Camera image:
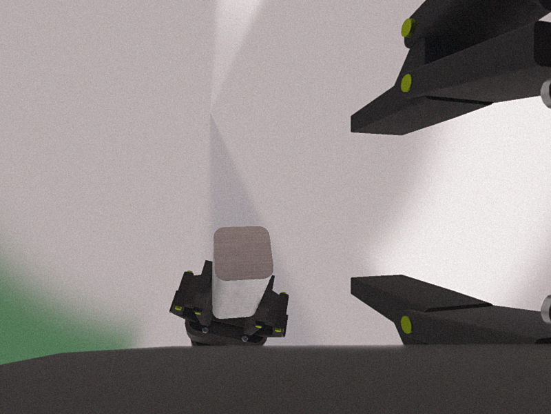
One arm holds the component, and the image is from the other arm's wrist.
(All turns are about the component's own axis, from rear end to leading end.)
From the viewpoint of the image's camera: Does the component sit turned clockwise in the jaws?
no

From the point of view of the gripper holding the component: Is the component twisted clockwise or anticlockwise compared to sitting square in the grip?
clockwise
